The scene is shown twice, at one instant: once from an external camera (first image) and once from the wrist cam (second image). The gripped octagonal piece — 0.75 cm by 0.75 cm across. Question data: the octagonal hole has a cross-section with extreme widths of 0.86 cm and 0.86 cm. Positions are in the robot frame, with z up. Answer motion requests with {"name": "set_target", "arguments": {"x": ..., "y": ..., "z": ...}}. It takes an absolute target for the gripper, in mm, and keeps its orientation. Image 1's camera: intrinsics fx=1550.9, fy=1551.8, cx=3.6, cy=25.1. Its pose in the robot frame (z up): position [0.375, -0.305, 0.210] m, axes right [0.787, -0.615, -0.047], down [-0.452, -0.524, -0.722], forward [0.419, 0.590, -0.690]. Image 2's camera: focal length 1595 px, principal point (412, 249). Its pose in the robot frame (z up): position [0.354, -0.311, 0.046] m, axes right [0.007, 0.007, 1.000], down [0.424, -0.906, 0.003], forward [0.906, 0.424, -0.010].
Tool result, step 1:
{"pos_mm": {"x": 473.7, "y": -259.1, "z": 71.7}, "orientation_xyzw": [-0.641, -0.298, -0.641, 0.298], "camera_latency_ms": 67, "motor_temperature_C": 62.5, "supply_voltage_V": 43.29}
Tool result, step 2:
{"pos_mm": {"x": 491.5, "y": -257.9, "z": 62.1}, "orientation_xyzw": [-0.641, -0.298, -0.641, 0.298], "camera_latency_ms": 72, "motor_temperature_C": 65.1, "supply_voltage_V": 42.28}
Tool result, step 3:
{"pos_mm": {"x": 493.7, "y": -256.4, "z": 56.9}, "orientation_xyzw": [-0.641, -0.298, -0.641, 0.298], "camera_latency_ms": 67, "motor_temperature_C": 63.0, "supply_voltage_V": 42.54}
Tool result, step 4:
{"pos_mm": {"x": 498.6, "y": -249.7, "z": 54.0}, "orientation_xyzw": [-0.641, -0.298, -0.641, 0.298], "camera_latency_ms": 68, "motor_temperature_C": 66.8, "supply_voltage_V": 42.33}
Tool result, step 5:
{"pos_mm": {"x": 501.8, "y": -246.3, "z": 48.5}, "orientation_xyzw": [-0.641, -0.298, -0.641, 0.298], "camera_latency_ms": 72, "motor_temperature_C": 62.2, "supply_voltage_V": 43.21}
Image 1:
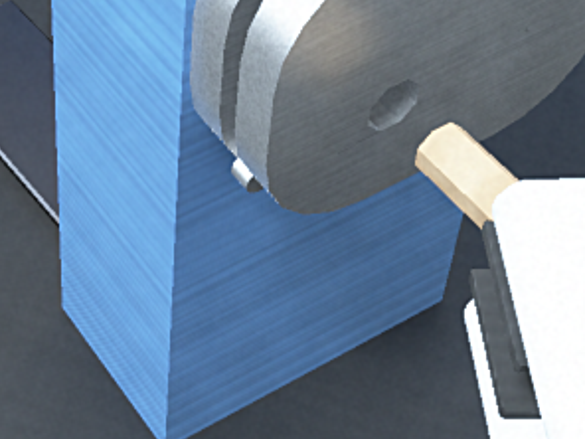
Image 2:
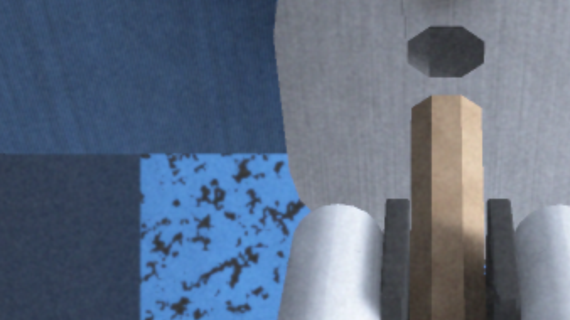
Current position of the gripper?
{"x": 501.8, "y": -246.3, "z": 48.5}
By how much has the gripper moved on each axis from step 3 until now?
{"x": 8.1, "y": 10.1, "z": -8.4}
